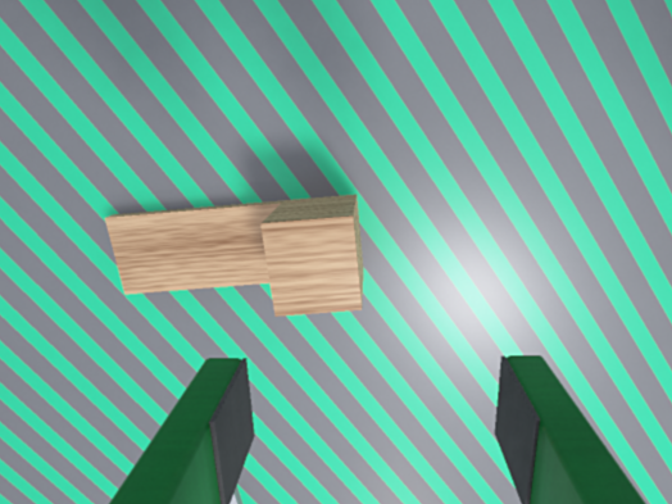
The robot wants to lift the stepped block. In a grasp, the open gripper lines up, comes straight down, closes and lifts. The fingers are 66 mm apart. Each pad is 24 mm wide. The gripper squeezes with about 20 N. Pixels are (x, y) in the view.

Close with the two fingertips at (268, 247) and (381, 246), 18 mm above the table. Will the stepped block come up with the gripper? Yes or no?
Yes
